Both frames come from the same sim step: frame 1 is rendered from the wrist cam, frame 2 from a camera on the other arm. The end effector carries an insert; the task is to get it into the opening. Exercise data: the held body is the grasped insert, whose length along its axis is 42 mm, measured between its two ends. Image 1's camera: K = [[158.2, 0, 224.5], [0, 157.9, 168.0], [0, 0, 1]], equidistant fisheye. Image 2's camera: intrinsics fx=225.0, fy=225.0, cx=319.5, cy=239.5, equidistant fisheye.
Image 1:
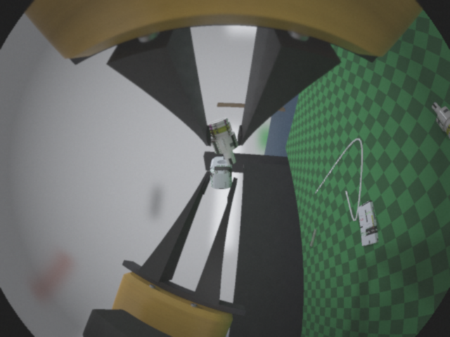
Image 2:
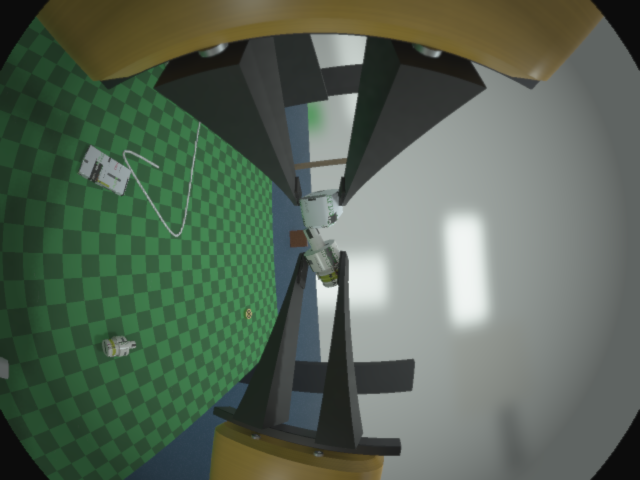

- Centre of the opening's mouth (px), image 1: (222, 162)
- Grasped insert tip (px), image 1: (231, 162)
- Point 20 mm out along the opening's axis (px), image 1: (221, 142)
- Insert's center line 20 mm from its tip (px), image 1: (225, 143)
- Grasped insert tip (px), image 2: (309, 227)
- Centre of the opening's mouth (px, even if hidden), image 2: (324, 219)
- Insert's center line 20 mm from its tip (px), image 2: (322, 253)
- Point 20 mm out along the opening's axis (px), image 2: (328, 247)
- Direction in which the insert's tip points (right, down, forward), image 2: [-0.43, -0.88, -0.20]
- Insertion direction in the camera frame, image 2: [-0.15, -0.94, -0.31]
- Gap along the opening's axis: 2 mm
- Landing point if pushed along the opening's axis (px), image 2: (308, 223)
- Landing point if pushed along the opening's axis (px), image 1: (231, 164)
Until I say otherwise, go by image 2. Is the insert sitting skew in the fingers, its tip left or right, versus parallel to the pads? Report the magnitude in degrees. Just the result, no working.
18 degrees left
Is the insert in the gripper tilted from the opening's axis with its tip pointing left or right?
Left
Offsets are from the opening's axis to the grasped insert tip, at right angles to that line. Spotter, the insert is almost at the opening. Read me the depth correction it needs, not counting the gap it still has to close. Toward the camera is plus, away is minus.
-4 mm
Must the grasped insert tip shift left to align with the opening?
No
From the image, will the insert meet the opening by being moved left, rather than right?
No
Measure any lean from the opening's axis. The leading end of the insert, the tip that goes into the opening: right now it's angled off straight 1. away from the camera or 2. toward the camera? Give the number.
1
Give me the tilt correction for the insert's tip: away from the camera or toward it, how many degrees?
Toward the camera, 6°
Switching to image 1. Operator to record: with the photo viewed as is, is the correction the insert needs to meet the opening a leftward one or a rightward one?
Leftward
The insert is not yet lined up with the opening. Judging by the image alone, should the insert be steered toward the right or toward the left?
Toward the left
